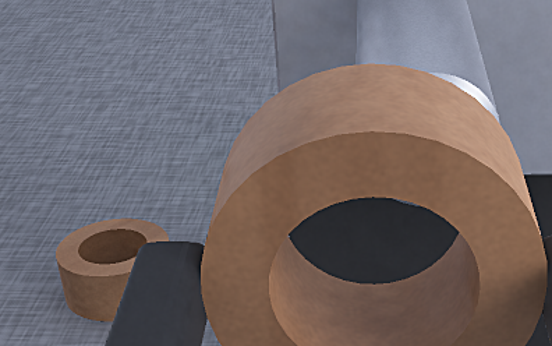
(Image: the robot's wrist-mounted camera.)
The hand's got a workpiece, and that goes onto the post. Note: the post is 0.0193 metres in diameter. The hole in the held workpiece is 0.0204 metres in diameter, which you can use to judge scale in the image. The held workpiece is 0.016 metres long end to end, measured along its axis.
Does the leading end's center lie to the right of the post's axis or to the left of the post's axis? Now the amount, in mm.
7.2 mm left

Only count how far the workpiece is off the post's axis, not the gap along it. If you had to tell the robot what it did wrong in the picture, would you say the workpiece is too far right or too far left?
I'd say it's too far left.

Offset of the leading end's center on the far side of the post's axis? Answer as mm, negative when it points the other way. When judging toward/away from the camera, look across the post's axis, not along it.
-4.0

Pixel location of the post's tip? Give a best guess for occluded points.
(429, 145)

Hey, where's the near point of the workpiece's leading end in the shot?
(359, 63)

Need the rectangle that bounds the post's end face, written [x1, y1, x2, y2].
[364, 85, 493, 202]

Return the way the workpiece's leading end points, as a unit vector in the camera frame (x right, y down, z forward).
[-0.03, -0.55, 0.83]

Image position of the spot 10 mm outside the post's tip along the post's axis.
(433, 181)

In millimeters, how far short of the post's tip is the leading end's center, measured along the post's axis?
22.3 mm

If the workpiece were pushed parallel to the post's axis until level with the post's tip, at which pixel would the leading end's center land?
(371, 122)
